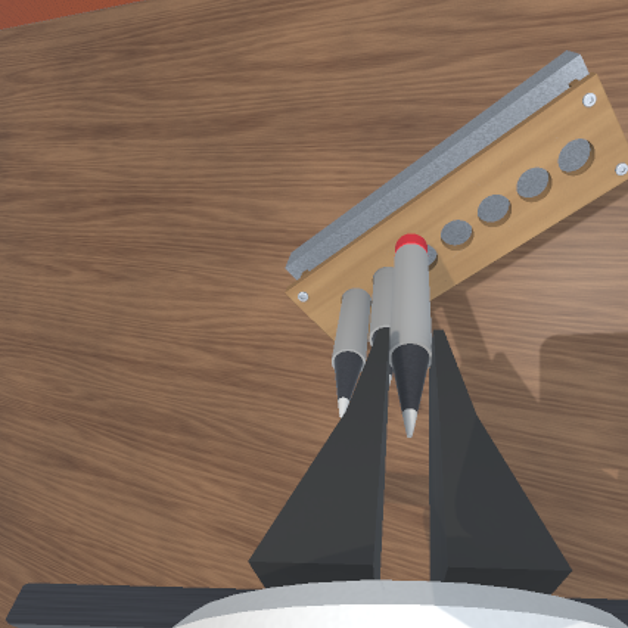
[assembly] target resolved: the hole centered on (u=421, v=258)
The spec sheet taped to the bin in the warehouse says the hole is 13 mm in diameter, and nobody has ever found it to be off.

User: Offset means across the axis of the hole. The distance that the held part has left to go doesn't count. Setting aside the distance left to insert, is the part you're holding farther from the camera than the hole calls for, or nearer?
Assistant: Nearer

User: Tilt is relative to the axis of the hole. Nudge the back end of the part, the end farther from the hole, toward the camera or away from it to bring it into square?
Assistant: Toward the camera

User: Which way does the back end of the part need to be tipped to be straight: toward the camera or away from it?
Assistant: The back end needs to be tipped toward the camera.

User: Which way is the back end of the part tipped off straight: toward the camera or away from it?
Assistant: The back end is tipped away from the camera.

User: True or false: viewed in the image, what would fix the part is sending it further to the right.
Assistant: True

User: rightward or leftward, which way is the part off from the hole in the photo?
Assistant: leftward

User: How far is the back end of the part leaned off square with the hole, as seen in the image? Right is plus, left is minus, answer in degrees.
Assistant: -2°

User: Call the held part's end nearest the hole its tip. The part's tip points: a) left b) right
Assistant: b
